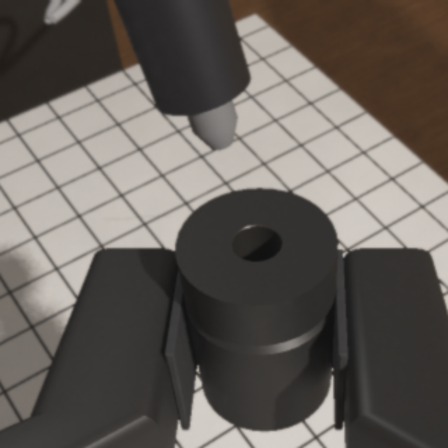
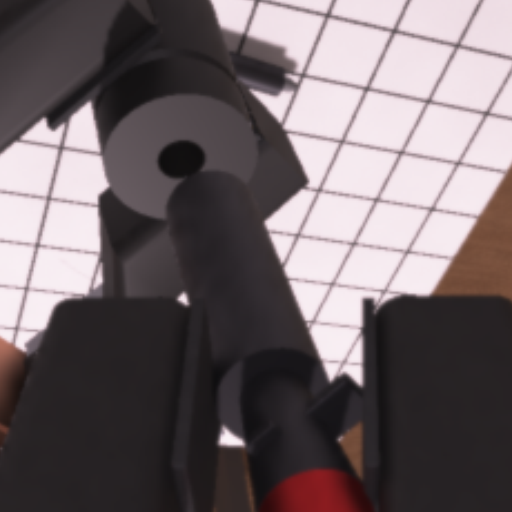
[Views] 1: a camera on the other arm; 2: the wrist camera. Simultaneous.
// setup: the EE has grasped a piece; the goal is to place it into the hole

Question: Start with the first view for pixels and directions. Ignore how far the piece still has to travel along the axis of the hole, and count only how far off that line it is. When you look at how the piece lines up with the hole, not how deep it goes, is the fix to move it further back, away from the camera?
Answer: No
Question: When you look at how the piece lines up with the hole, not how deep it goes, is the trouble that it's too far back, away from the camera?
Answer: Yes
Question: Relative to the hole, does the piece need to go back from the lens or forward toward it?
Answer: Forward toward the lens, 3.2 mm.
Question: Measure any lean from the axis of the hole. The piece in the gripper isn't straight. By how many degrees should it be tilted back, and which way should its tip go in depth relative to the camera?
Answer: 10°, tip away from the camera
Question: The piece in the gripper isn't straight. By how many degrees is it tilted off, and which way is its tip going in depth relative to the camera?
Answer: 10°, tip toward the camera
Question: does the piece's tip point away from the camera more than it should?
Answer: no
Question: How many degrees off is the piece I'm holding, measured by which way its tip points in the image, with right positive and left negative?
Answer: 12°
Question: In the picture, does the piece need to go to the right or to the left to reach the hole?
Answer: It needs to go to the right.
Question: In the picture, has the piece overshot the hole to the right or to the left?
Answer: It has overshot to the left.
